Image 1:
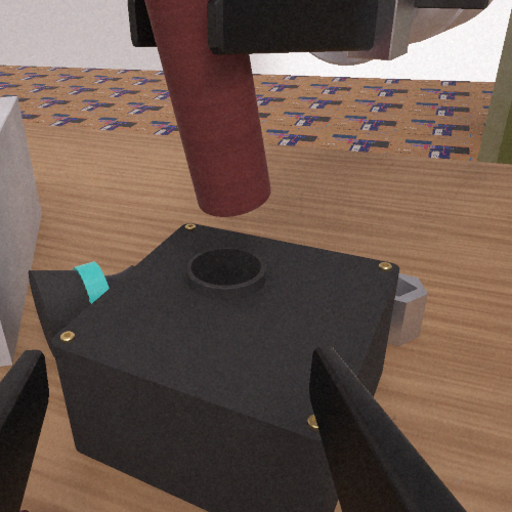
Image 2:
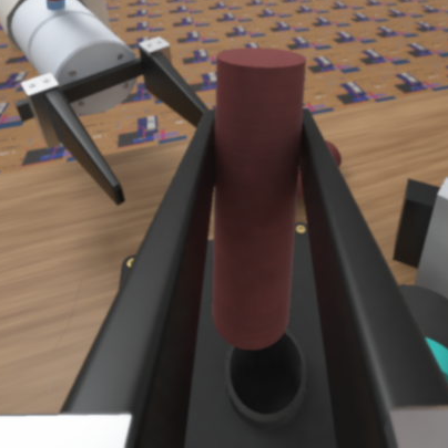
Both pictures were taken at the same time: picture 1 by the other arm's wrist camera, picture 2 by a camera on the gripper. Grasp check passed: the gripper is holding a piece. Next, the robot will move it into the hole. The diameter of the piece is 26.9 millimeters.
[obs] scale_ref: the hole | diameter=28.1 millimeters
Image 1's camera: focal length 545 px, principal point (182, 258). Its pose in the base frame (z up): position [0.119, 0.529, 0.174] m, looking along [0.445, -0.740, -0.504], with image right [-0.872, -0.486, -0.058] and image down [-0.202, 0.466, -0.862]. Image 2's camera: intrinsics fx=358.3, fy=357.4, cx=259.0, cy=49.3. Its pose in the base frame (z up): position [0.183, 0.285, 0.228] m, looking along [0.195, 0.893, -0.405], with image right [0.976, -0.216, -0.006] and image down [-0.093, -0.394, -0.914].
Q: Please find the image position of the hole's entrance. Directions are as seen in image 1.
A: (225, 266)
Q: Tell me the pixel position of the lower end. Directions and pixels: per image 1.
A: (233, 195)
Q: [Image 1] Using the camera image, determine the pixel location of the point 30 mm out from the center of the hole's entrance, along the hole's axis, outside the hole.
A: (224, 197)
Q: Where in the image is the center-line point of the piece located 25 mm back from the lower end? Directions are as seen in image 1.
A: (220, 133)
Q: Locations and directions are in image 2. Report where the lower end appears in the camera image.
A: (251, 311)
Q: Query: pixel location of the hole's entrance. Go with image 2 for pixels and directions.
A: (265, 366)
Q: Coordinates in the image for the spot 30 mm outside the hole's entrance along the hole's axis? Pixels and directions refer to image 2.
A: (265, 318)
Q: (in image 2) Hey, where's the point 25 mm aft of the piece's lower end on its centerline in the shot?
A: (253, 249)
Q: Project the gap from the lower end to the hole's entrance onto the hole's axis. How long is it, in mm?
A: 32.7 mm
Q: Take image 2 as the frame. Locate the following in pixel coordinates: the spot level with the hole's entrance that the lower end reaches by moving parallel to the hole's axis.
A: (252, 362)
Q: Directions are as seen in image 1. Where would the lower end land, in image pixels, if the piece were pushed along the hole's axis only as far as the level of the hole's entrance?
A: (234, 271)
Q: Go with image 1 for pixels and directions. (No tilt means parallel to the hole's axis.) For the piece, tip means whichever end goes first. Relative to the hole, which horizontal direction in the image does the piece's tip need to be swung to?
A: Left
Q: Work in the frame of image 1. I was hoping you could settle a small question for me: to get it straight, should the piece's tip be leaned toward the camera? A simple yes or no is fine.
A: Yes
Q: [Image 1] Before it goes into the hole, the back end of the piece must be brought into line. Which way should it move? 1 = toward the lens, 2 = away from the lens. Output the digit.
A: 2
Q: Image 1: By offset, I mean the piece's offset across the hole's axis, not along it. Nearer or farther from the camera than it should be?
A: nearer
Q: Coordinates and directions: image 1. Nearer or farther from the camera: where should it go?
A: farther
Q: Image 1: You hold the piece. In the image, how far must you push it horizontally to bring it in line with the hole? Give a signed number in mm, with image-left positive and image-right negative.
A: +3.5 mm
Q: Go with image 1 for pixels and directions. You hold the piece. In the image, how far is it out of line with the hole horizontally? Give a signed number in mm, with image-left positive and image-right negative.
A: -3.5 mm
